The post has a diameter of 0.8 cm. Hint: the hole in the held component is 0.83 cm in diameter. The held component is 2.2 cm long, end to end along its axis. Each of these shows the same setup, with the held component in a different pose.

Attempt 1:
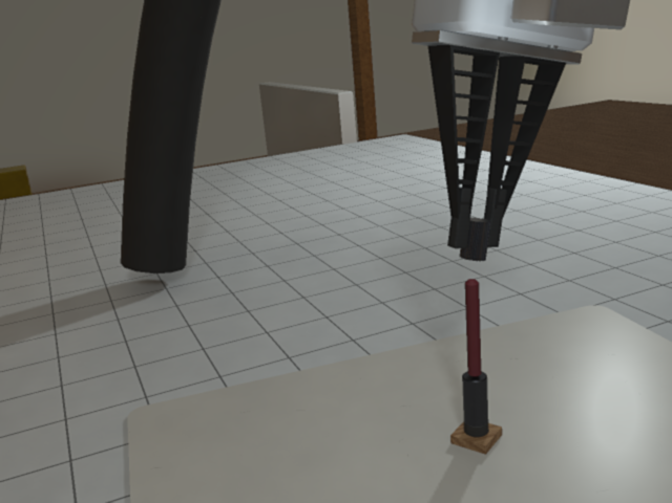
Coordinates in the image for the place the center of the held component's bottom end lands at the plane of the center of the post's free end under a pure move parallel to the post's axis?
(473, 278)
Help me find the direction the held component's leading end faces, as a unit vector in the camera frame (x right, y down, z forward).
[-0.09, 0.97, 0.21]

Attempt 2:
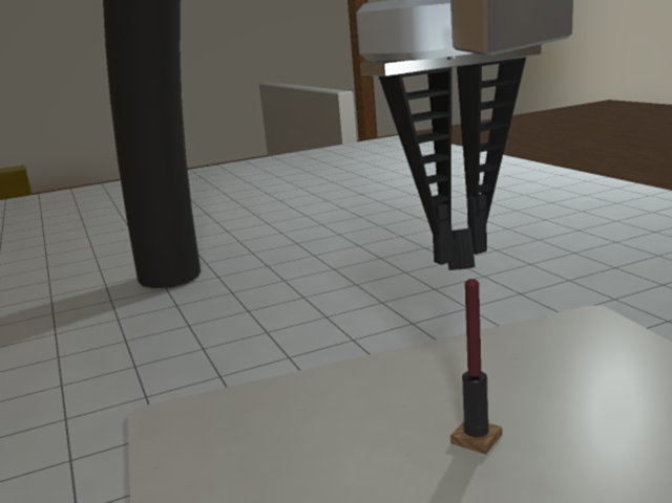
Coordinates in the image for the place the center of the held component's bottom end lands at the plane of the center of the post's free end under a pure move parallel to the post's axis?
(462, 282)
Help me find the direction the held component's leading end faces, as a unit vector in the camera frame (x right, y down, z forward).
[0.11, 0.99, 0.03]

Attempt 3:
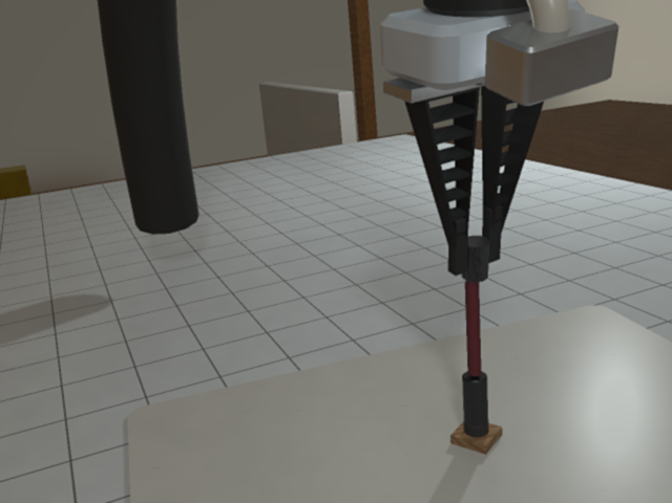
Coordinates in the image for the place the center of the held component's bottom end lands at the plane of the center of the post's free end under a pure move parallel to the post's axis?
(474, 280)
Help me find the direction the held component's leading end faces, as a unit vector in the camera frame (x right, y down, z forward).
[0.07, 0.88, 0.47]

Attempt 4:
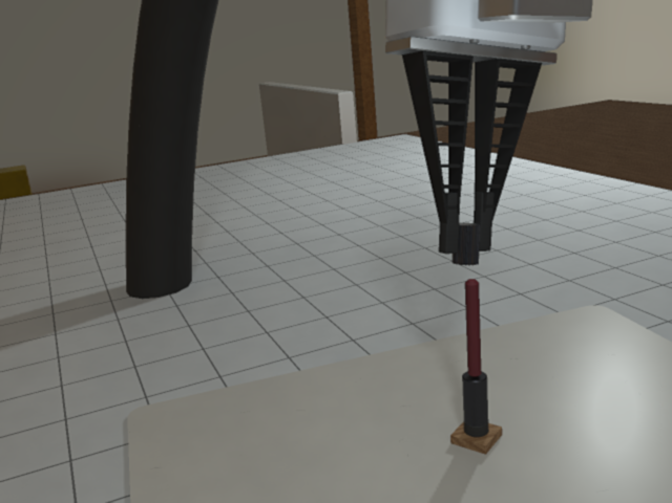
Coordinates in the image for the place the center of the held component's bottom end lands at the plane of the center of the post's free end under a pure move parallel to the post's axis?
(465, 281)
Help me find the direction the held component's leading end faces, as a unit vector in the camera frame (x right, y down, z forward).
[-0.02, 0.99, 0.15]

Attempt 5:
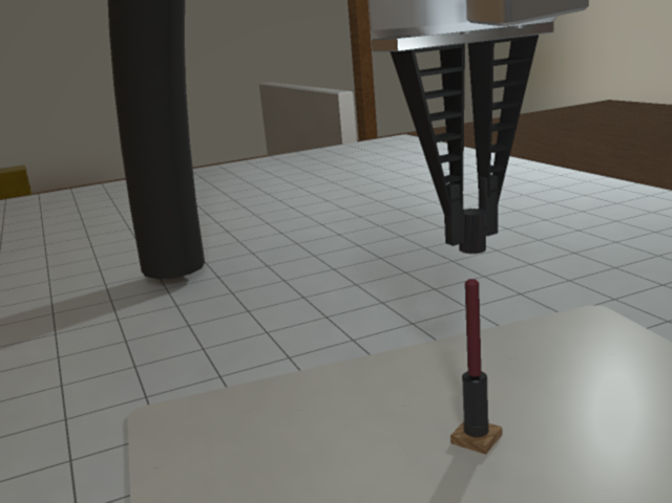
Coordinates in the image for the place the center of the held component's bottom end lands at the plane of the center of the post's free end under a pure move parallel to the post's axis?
(473, 281)
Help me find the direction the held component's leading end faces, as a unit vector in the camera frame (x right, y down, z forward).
[0.04, 0.95, 0.31]

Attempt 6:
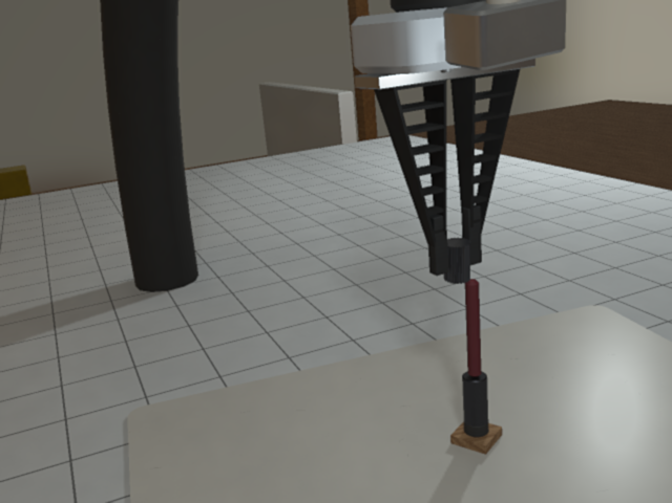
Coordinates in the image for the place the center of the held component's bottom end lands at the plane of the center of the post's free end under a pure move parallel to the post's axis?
(457, 281)
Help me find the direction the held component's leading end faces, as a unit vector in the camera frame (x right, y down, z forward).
[0.08, 0.92, 0.38]

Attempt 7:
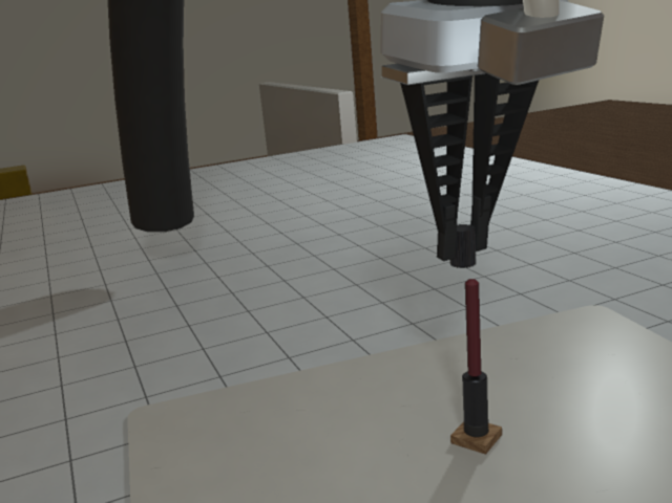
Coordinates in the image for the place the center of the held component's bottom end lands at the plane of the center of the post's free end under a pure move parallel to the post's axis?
(463, 272)
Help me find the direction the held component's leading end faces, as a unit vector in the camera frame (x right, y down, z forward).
[0.09, 0.95, 0.31]
